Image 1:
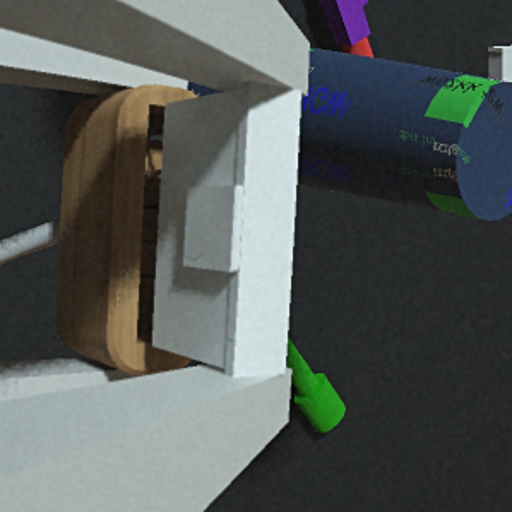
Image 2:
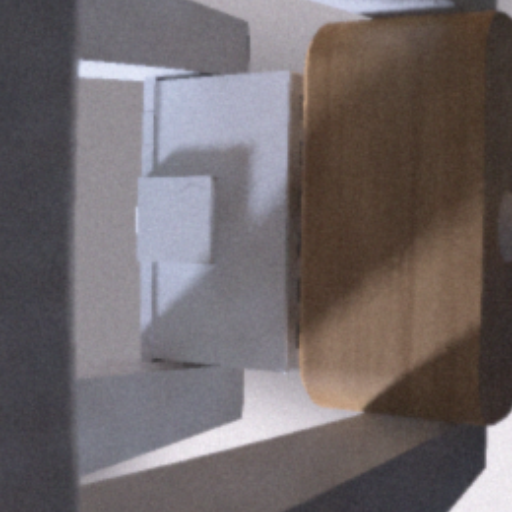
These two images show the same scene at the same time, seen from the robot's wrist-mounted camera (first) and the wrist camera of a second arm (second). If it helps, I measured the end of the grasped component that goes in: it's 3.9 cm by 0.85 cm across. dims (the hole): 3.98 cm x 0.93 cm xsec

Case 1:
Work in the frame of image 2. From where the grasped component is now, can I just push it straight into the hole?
Yes. It's lined up and straight, so push it straight in.
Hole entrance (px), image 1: (166, 225)
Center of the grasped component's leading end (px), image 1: (180, 225)
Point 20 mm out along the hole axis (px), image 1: (233, 228)
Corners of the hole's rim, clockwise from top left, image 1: (149, 103), (196, 110), (184, 342), (136, 343)
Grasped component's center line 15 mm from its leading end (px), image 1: (231, 228)
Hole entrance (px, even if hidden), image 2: (334, 222)
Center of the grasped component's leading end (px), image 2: (304, 222)
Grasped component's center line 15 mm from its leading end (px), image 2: (211, 220)
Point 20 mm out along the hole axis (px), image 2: (208, 220)
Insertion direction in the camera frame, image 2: [0.90, 0.05, -0.44]
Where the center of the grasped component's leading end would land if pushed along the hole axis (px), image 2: (334, 222)
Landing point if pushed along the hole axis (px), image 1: (166, 225)
